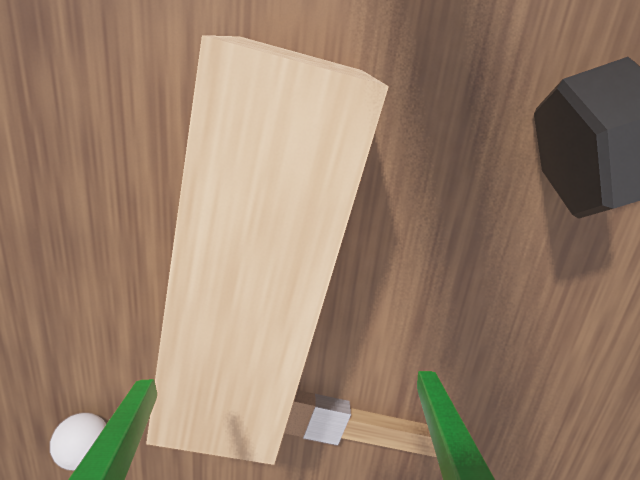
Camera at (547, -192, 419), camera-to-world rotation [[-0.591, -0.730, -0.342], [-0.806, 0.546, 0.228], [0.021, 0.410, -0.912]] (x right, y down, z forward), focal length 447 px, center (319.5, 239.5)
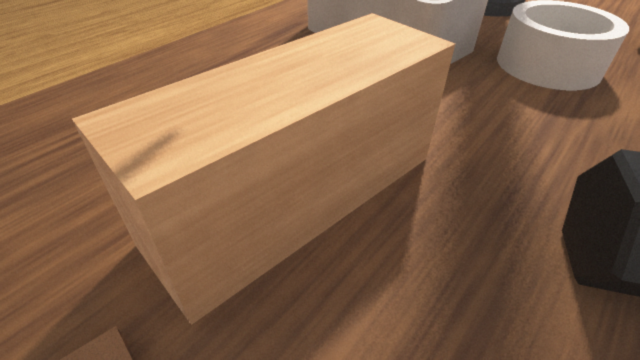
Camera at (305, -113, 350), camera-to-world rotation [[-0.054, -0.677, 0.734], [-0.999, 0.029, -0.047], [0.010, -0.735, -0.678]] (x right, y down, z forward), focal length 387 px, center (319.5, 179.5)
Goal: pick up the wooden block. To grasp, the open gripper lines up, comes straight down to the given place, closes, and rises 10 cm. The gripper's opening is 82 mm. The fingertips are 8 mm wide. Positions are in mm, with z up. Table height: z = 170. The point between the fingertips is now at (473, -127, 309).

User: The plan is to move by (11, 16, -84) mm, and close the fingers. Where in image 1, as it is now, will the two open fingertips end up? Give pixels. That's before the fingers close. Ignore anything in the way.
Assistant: (170, 264) and (339, 259)

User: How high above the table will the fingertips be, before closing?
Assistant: 55 mm

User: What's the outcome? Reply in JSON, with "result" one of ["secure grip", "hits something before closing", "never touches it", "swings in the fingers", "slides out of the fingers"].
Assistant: {"result": "secure grip"}
